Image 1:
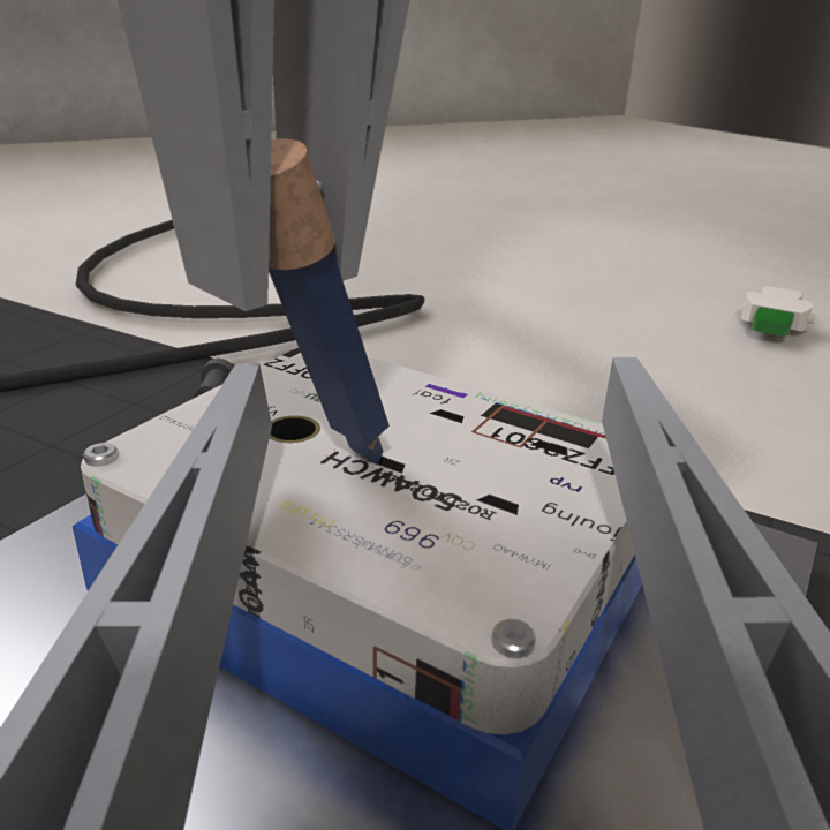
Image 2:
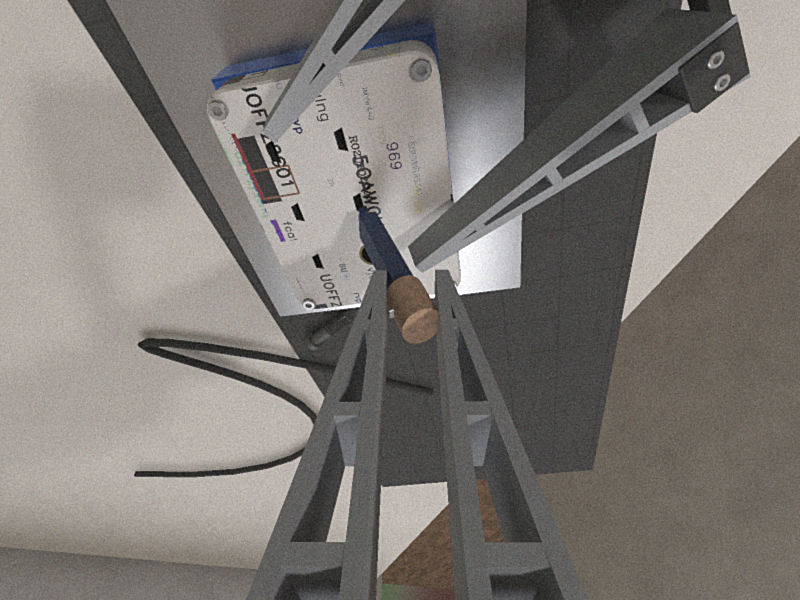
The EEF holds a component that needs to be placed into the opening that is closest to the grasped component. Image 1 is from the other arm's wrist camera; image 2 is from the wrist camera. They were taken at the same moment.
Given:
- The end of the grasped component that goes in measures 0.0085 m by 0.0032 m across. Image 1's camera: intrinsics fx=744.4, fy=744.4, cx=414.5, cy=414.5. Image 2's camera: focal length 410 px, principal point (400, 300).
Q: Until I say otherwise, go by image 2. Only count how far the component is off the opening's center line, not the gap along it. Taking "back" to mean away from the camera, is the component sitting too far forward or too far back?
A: too far back
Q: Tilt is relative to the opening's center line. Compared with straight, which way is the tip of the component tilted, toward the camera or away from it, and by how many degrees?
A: Away from the camera, 4.5°
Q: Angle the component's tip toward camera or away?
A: toward
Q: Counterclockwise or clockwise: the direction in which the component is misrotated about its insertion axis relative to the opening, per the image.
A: clockwise
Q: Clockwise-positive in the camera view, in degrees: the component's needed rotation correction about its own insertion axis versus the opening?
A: -12.0°
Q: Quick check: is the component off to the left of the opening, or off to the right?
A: It's off to the right.
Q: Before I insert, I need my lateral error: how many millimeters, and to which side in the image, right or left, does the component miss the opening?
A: 2 mm, right
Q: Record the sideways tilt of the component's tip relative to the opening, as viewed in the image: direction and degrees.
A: Left, 19.9°
